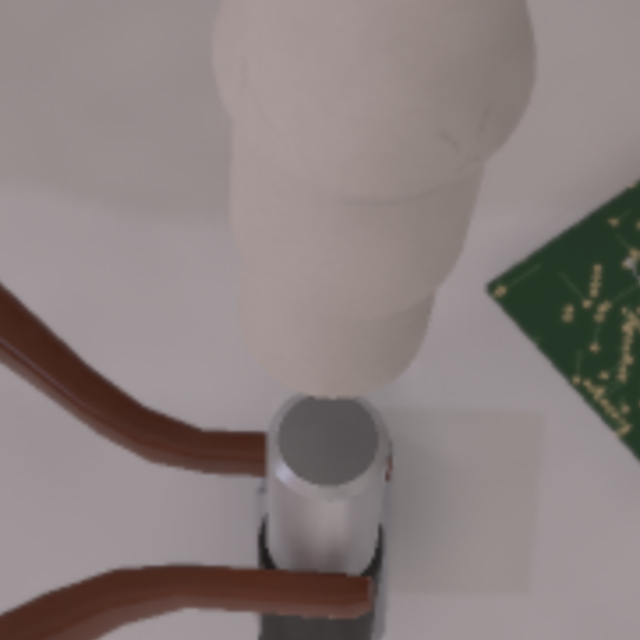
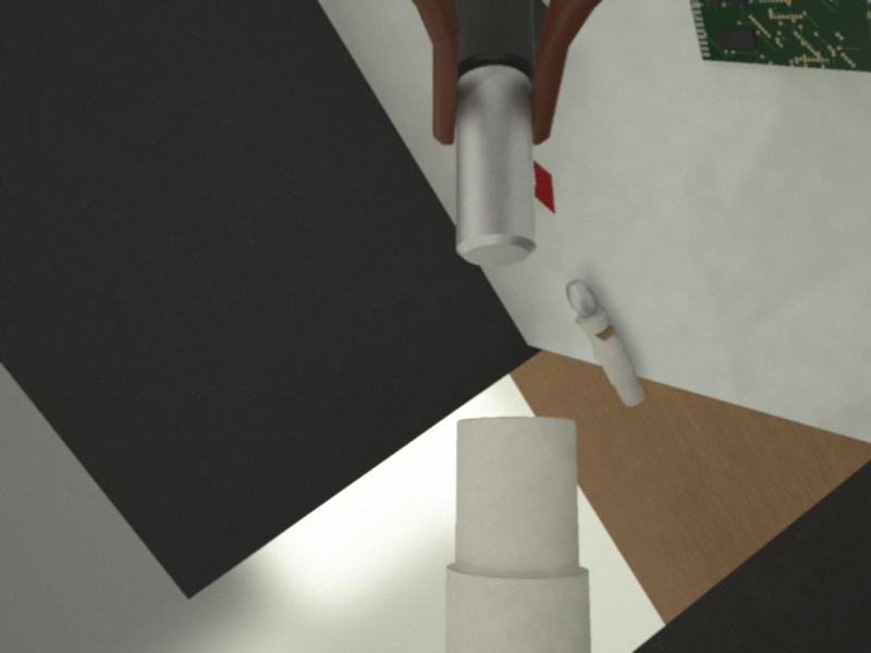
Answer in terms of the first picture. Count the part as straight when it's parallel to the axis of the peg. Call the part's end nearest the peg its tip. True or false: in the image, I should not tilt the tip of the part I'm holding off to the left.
True
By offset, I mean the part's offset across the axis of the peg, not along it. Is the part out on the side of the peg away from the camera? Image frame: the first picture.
Yes
